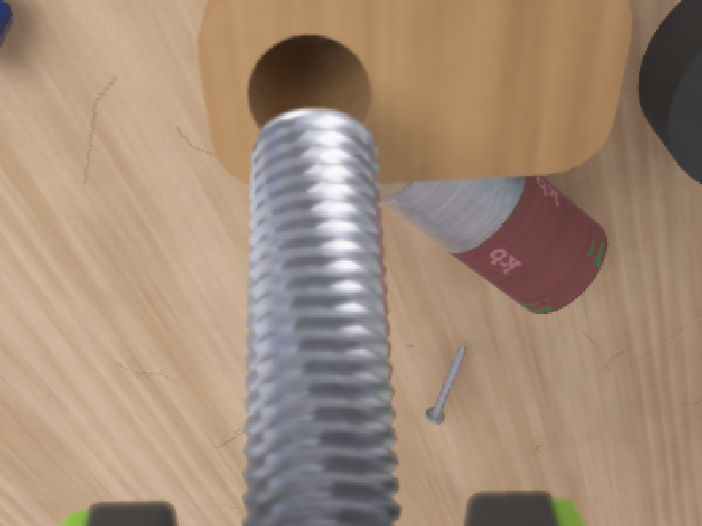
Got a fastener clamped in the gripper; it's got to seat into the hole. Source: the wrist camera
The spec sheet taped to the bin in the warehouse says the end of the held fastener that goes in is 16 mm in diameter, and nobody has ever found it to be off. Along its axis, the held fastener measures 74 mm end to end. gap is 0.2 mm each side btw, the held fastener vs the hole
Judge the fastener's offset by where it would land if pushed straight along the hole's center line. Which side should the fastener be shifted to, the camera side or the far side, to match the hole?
The camera side, 2.5 mm.
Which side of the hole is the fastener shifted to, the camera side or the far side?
The far side, 2.5 mm.
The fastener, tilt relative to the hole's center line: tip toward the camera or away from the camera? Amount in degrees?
Toward, 20°
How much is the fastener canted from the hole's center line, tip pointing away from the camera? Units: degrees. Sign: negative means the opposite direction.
-20
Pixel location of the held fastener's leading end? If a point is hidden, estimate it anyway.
(314, 151)
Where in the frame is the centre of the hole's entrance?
(309, 97)
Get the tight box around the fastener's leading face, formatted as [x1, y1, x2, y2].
[256, 108, 371, 188]
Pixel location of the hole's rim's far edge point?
(311, 153)
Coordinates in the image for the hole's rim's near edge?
(307, 34)
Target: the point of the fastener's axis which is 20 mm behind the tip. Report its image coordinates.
(317, 285)
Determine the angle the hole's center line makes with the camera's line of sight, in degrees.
24°
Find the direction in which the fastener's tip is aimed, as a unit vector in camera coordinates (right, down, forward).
[-0.03, -0.88, 0.47]
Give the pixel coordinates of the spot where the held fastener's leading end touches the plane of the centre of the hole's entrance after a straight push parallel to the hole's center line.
(313, 114)
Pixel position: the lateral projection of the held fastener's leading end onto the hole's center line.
(310, 132)
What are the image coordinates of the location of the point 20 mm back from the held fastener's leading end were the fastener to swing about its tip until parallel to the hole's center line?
(317, 240)
